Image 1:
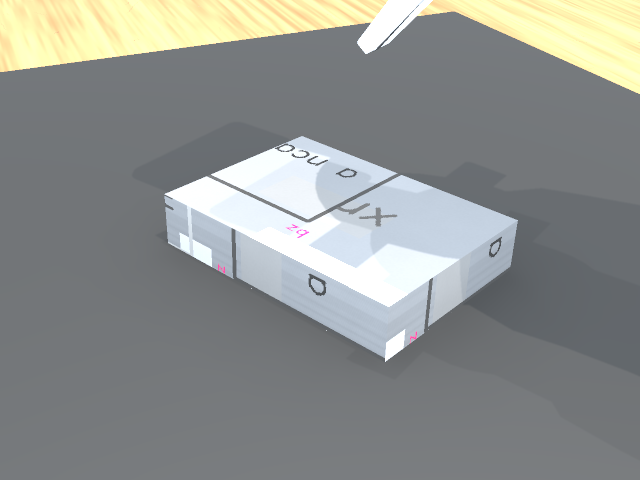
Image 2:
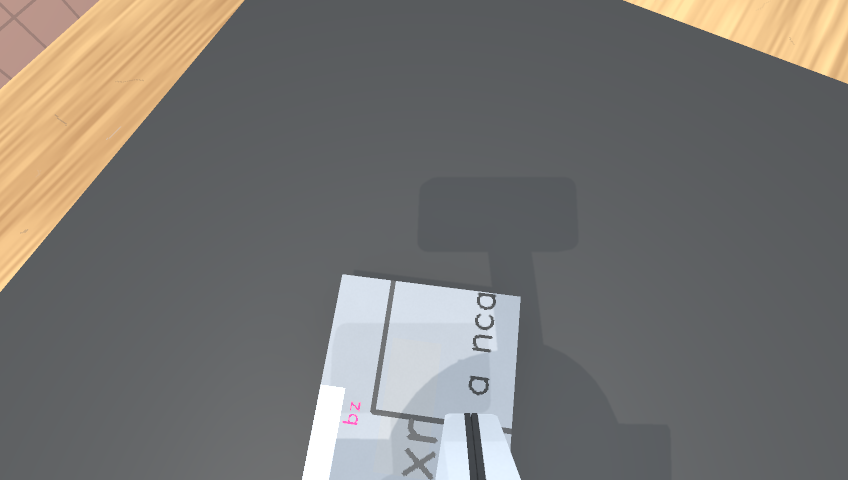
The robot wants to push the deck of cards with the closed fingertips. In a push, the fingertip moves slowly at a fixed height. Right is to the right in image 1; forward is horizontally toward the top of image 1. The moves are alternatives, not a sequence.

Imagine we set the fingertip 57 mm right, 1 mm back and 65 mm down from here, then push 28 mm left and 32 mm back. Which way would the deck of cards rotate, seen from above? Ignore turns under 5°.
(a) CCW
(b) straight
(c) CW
c

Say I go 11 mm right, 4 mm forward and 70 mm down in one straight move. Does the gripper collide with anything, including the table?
Yes

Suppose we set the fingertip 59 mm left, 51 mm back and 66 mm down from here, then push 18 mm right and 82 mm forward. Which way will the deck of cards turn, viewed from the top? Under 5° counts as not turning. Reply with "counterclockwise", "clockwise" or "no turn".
clockwise

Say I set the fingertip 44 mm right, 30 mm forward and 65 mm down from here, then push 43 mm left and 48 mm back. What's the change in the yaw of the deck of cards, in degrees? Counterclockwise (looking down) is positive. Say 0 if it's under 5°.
-20

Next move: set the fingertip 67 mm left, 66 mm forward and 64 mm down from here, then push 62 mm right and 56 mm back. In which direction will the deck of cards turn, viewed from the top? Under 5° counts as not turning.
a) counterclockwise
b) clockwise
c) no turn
b

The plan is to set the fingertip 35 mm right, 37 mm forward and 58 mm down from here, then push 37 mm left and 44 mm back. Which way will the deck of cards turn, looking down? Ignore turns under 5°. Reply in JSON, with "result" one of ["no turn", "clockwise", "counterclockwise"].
{"result": "no turn"}

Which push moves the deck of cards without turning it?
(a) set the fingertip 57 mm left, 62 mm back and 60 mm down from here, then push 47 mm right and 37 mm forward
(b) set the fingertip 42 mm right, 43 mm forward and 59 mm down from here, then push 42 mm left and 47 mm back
(b)

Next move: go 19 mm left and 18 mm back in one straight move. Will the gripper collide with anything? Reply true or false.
false
